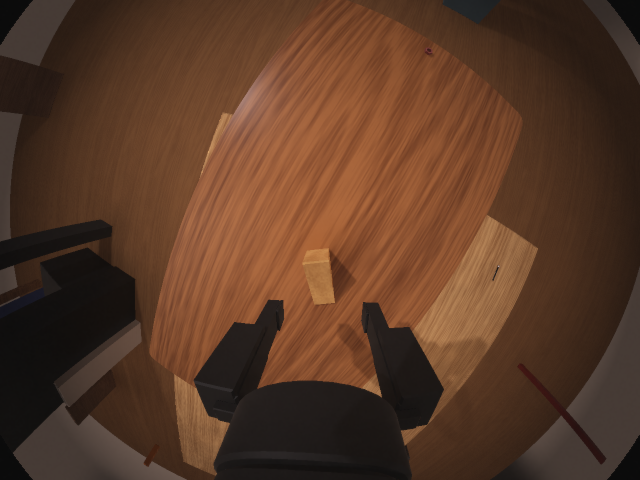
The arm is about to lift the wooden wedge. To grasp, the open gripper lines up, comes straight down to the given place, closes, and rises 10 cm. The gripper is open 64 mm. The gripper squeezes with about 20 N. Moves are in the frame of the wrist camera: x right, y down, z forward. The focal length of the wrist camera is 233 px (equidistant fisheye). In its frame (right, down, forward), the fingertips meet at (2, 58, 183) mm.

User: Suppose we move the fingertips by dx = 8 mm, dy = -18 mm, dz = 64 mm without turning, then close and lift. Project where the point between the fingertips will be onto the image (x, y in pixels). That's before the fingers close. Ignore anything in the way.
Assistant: (329, 277)

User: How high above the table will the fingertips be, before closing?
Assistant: 26 mm

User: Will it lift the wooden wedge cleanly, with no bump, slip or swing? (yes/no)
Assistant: yes

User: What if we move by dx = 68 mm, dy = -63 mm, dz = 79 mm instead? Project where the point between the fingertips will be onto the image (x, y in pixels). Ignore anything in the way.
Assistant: (380, 235)

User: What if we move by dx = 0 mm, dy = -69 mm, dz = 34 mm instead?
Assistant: (322, 227)
